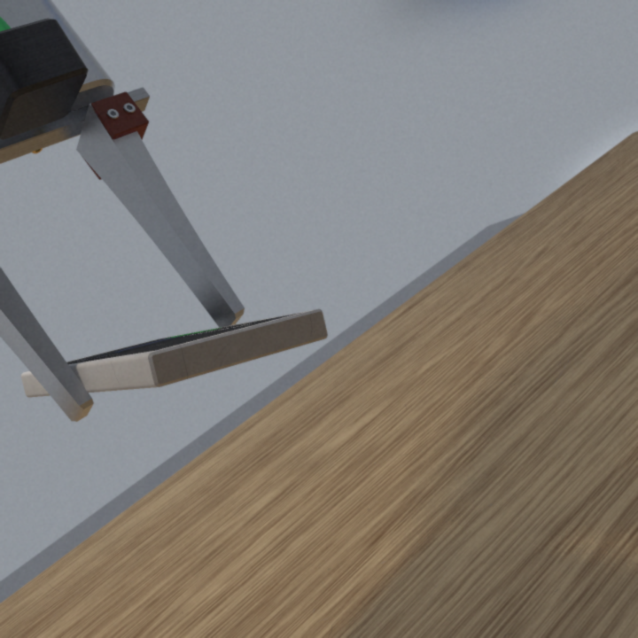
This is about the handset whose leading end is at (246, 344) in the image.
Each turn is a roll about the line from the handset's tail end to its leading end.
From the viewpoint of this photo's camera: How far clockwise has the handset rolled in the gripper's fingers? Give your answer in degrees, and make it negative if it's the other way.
15
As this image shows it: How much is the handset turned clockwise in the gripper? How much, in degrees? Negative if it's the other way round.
15
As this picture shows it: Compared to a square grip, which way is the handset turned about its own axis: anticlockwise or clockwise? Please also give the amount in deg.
Clockwise, 15 deg
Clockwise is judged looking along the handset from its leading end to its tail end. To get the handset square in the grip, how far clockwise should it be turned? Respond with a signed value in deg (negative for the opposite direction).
-15
